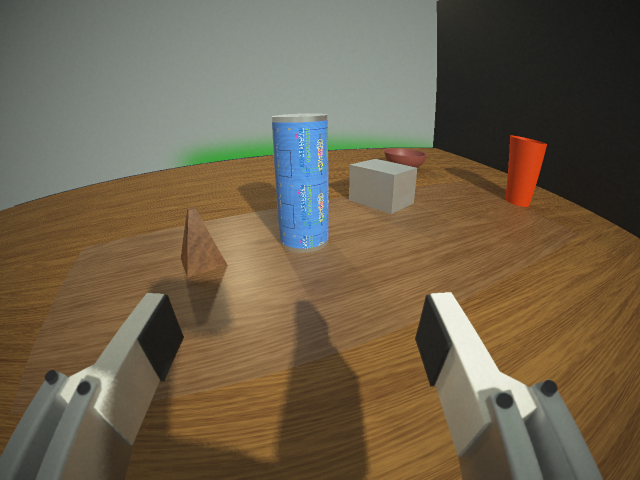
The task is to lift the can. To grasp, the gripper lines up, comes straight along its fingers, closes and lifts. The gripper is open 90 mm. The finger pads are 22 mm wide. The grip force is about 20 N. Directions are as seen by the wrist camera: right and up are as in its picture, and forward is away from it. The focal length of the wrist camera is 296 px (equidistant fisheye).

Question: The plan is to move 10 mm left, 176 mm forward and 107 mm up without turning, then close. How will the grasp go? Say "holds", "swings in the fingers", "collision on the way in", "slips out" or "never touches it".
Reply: holds

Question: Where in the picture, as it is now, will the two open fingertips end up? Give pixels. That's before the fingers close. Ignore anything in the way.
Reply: (254, 159) and (347, 157)

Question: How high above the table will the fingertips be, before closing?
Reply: 93 mm

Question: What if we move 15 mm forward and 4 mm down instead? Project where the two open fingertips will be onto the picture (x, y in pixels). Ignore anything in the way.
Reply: (193, 317) and (407, 317)

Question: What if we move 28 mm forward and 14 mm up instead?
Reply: (202, 271) and (400, 270)

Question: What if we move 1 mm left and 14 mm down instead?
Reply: (177, 351) and (413, 354)

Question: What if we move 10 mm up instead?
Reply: (174, 290) and (421, 289)
